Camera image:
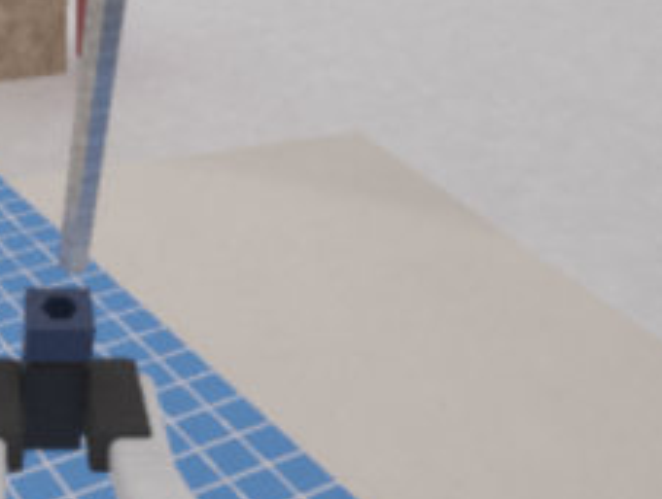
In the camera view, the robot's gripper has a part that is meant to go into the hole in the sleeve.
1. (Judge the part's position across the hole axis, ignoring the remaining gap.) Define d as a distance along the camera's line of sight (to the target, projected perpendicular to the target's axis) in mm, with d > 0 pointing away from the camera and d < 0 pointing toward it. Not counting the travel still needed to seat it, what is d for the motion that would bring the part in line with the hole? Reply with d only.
3
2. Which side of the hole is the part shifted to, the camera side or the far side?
The camera side, 3 mm.
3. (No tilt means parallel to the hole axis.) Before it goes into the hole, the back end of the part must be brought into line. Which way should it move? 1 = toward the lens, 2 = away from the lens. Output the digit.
2
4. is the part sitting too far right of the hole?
yes
